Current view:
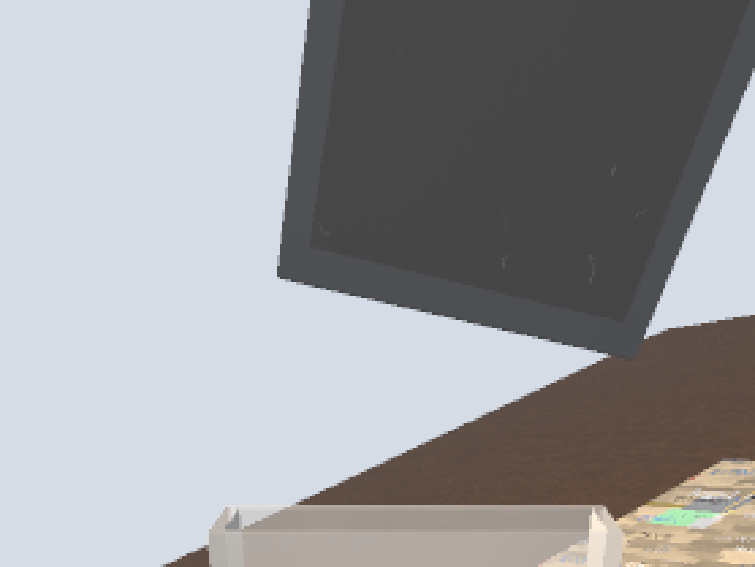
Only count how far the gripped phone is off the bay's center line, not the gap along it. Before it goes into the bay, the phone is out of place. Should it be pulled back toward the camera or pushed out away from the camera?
Pulled back
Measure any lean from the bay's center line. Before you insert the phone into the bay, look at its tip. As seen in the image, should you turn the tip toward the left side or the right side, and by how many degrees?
The right side, 14 degrees
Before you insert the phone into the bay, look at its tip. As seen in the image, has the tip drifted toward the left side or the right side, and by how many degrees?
The left side, 14 degrees
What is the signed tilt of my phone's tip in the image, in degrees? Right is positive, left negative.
-14°
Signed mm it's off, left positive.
-6.5 mm
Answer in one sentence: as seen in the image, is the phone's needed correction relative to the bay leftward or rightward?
Its needed correction is leftward.
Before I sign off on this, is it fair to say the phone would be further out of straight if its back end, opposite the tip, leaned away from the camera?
No
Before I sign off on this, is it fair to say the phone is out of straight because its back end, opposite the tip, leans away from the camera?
No
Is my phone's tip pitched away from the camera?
Yes.
